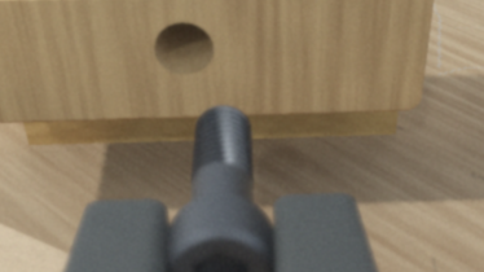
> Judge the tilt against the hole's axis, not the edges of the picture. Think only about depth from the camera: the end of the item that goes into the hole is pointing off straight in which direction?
Away from the camera
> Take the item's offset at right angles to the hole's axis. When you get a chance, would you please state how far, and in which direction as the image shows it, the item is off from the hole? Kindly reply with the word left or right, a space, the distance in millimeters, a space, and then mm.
right 6.2 mm
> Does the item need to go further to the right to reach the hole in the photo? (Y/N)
N
